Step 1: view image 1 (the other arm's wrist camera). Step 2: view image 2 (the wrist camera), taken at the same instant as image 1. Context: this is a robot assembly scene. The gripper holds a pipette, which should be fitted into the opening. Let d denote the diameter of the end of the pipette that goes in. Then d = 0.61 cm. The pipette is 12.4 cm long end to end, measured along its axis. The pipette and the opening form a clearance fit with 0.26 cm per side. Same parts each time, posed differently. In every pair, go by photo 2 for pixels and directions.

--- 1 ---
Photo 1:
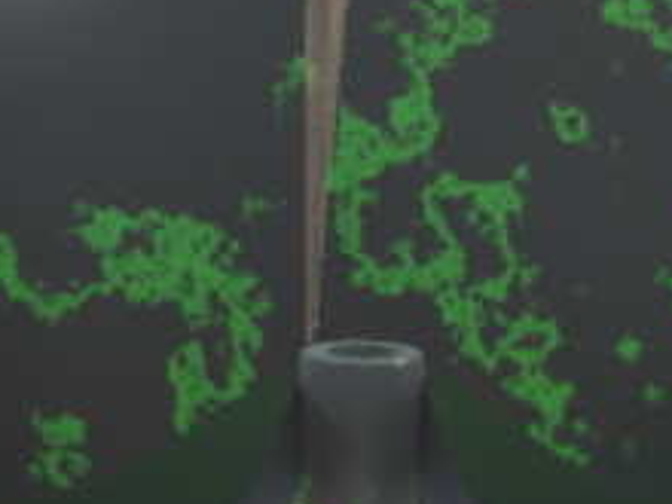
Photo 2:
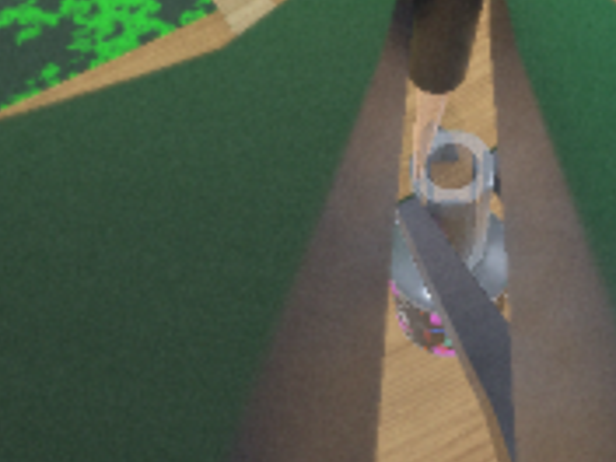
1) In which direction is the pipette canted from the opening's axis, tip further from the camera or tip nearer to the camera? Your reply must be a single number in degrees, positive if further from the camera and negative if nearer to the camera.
+4.4

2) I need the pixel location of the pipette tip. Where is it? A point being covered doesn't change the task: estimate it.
[417, 178]

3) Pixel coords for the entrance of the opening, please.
[452, 165]

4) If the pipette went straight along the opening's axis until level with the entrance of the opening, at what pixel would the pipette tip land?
[417, 180]

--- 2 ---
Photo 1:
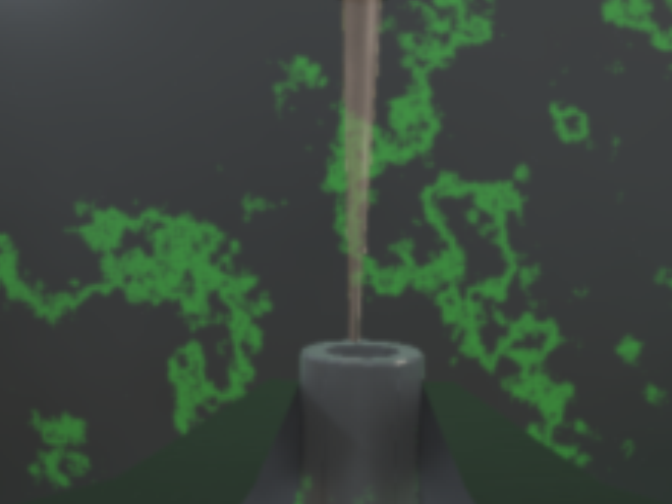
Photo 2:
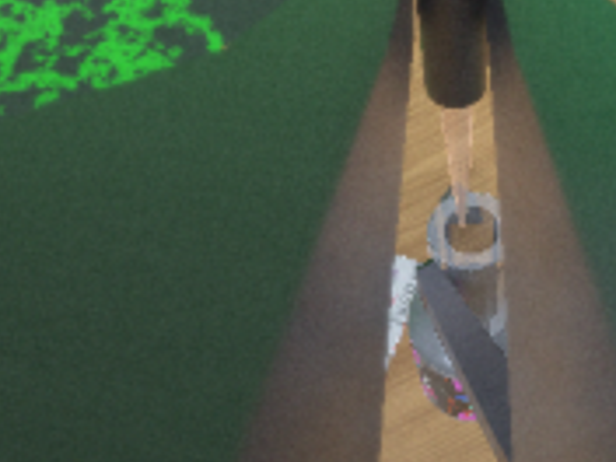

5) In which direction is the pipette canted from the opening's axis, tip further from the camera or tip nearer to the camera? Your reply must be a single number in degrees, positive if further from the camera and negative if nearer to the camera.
-0.1

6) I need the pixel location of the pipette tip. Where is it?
[462, 225]

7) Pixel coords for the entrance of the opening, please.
[471, 229]

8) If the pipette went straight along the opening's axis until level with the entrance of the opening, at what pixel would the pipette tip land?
[462, 227]

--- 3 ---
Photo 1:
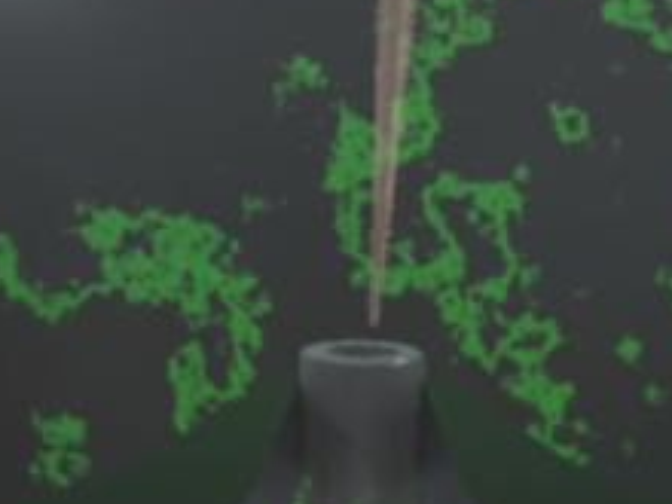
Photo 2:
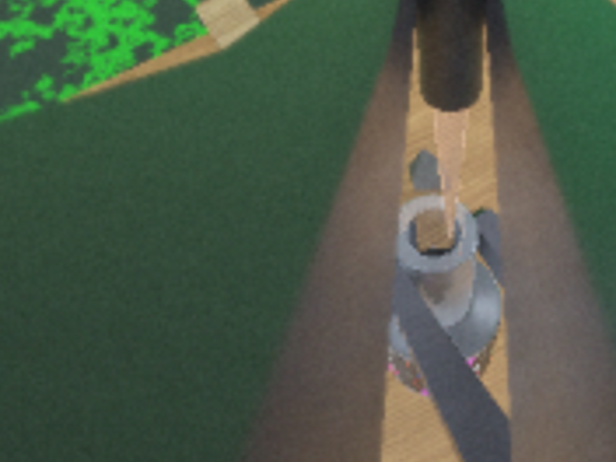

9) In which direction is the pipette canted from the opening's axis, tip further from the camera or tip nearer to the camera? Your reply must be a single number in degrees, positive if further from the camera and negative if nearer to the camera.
-6.0

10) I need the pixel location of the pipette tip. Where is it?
[450, 236]

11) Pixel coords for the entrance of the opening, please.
[434, 232]

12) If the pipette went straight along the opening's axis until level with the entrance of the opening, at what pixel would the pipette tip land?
[450, 243]

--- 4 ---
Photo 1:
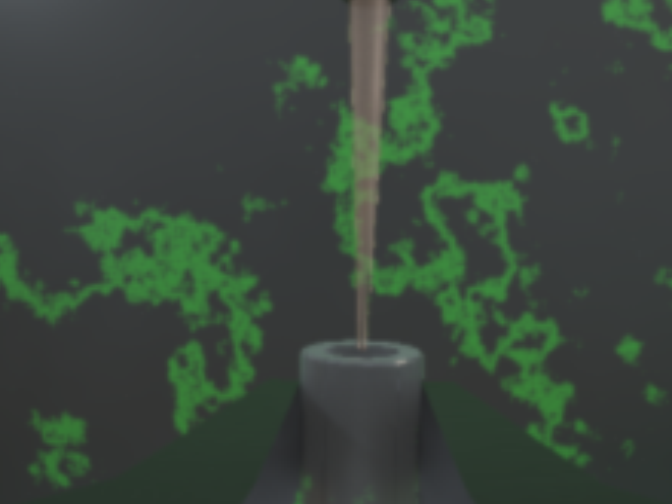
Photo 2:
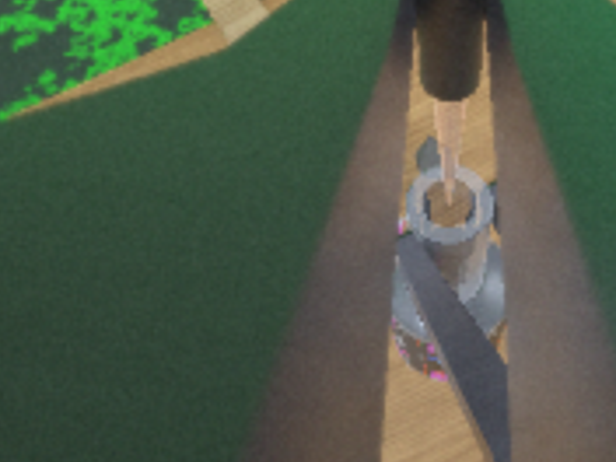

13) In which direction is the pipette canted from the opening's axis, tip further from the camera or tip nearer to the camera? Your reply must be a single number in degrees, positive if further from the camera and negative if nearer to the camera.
0.0

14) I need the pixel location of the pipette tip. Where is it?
[449, 202]

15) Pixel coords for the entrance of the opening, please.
[449, 202]

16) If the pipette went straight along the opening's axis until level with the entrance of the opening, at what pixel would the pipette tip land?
[449, 202]
